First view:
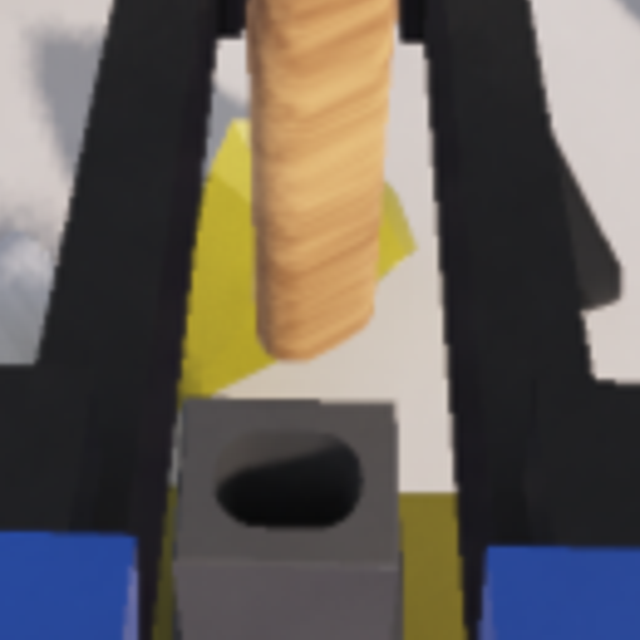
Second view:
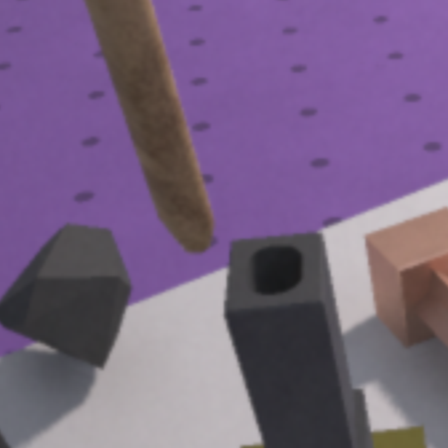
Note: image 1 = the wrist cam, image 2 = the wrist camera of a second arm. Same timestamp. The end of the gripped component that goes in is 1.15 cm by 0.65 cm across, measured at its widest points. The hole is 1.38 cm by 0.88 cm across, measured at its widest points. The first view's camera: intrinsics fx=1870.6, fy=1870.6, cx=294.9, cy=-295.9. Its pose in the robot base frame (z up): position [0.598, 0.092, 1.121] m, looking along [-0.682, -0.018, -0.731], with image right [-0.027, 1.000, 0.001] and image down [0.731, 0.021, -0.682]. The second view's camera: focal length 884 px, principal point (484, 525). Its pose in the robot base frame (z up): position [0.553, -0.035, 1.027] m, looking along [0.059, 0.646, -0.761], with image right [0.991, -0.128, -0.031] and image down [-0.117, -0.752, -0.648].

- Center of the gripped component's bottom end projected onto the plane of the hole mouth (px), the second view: (201, 268)
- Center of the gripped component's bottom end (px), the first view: (314, 335)
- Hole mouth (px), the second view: (275, 269)
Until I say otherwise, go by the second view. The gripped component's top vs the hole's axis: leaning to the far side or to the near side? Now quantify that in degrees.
0.0°
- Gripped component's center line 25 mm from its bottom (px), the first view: (317, 205)
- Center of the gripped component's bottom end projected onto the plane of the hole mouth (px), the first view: (314, 356)
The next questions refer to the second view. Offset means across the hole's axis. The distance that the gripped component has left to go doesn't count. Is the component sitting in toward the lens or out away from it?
out
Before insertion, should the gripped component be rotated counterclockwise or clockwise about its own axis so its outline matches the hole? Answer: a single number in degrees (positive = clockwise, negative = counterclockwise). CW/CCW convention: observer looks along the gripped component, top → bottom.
29.1
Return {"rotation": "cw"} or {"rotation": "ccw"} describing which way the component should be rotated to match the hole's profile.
{"rotation": "cw"}
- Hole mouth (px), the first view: (287, 479)
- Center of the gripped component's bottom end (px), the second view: (193, 242)
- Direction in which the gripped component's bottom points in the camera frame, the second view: [0.03, 0.65, 0.76]
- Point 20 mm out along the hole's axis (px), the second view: (244, 144)
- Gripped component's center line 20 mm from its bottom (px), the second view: (152, 112)
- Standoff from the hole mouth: 4.6 mm
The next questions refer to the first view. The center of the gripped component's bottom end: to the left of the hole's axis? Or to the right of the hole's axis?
Right
